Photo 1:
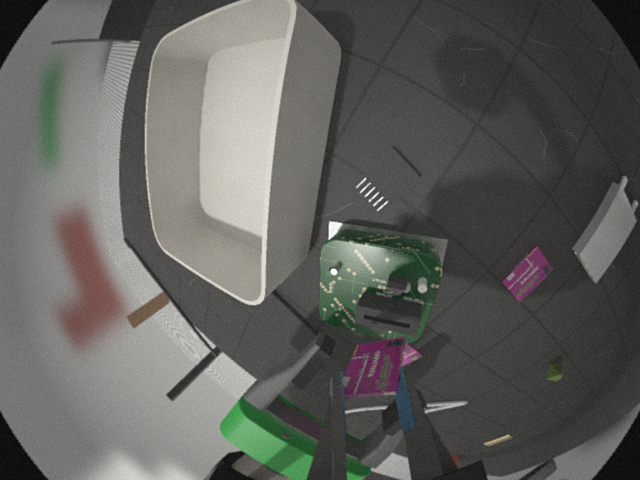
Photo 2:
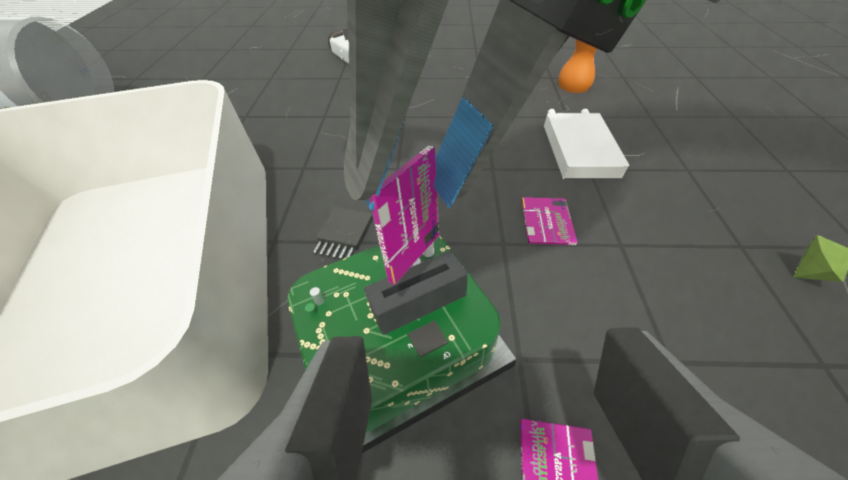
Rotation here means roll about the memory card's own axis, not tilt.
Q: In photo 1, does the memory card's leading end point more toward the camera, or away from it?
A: away

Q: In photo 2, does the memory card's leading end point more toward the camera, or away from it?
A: away

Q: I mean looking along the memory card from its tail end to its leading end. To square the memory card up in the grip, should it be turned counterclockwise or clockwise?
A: clockwise

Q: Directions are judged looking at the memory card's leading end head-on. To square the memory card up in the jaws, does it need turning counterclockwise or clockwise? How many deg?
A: 26 degrees counterclockwise
